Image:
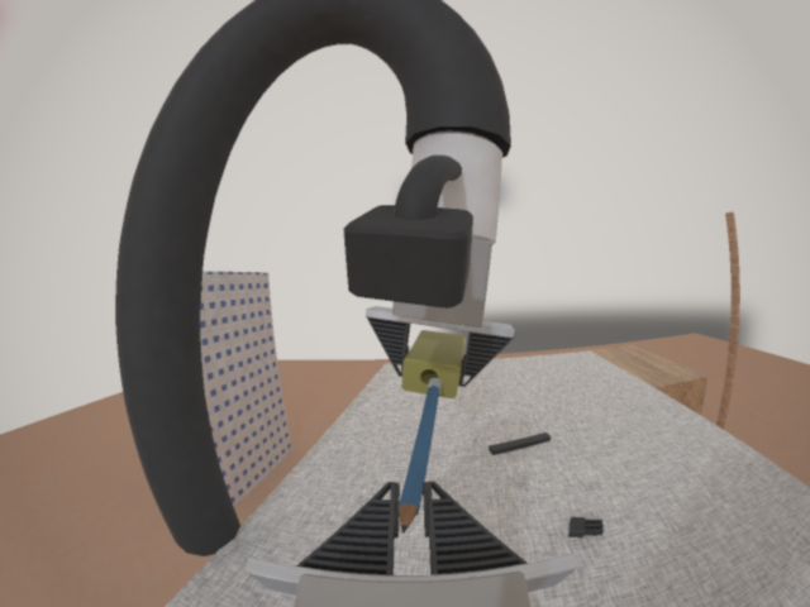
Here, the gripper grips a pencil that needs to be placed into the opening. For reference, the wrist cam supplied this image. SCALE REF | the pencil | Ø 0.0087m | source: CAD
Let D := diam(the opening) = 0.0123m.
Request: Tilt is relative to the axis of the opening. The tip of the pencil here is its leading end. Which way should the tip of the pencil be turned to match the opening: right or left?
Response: Right
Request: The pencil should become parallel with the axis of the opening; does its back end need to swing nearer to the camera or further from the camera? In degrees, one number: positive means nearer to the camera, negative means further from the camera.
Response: -6
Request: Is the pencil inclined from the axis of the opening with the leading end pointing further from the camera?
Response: yes
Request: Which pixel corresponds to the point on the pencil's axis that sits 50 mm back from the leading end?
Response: (427, 421)
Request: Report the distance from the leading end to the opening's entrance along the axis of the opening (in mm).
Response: 1 mm
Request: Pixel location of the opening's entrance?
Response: (429, 377)
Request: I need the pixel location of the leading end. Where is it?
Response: (435, 382)
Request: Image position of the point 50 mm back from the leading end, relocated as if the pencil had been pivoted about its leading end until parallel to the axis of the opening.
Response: (420, 426)
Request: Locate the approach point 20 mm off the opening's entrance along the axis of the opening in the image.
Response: (423, 392)
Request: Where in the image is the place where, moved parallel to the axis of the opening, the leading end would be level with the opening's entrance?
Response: (435, 381)
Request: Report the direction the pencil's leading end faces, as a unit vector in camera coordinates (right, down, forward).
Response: [0.17, -0.19, 0.97]
